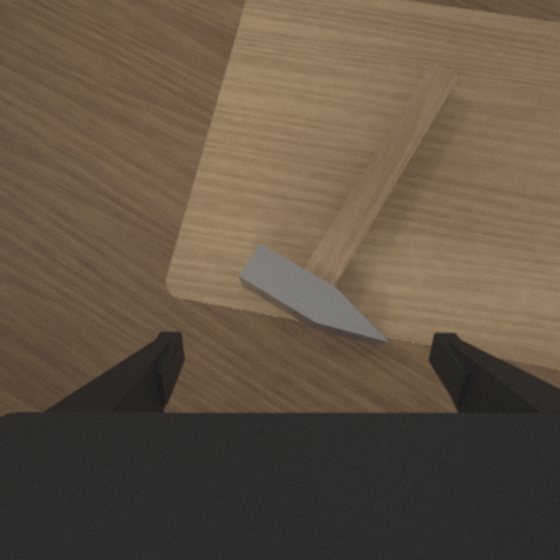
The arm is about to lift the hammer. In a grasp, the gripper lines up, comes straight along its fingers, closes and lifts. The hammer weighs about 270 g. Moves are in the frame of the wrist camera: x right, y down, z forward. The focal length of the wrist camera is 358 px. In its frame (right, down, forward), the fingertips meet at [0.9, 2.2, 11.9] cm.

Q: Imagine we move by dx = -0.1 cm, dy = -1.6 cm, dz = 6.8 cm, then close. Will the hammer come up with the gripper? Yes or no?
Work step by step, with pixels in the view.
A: Open fingertips: [216, 292] and [374, 292]
Their height above the table: 2.2 cm
Way in: clear.
The fingers overlap it by 0.3 cm from their tips.
They meet a corner or a slope.
That's too steep for friction to hold.
Answer: No

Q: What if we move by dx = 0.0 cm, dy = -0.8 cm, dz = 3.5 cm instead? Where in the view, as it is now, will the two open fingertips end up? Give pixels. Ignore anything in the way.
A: [205, 313] and [396, 313]

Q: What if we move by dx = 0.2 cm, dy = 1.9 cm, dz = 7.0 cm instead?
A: [223, 357] and [378, 358]

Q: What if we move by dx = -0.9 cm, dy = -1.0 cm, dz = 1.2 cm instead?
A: [168, 313] and [392, 314]

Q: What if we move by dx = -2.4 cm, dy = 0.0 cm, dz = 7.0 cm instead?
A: [173, 321] and [328, 322]

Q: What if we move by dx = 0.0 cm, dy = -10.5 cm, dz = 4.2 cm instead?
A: [209, 96] and [390, 97]

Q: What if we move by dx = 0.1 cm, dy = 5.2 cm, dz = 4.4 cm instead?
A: [212, 442] and [392, 442]
